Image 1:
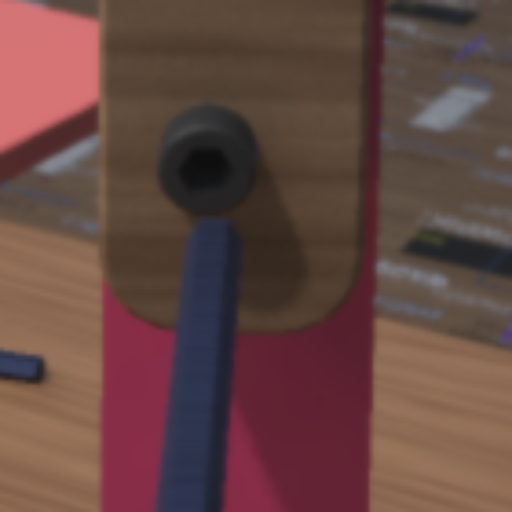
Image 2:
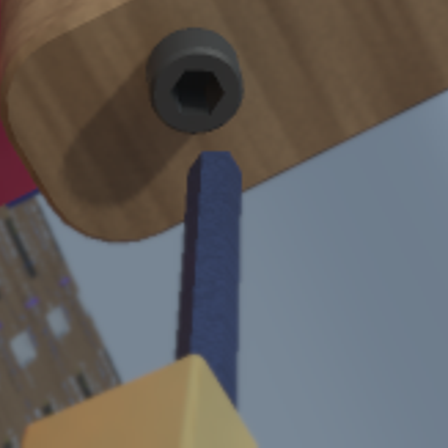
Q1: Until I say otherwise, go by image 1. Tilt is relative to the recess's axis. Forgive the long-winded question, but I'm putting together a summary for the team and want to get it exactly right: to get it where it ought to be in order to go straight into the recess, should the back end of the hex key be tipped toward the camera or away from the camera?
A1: Toward

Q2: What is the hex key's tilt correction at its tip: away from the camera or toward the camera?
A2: The tip needs 8° away from the camera.

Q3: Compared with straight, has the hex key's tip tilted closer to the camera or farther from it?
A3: Closer to the camera.

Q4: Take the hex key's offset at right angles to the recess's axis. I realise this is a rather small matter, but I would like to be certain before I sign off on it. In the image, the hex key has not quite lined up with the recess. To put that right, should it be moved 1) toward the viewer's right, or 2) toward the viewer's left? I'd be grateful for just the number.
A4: 2

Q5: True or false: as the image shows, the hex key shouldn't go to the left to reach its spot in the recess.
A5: False
